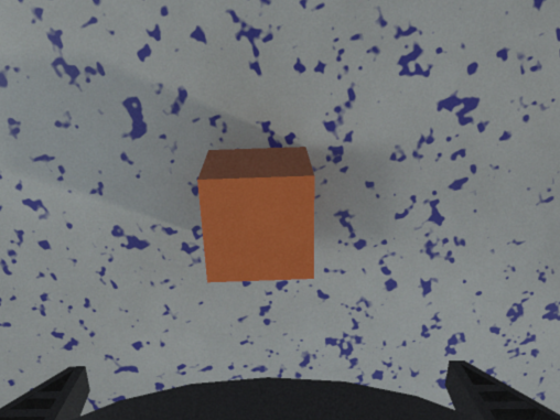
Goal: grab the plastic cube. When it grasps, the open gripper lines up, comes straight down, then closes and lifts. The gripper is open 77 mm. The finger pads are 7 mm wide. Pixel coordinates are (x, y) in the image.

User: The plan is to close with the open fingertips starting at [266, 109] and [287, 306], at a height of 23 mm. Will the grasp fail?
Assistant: No
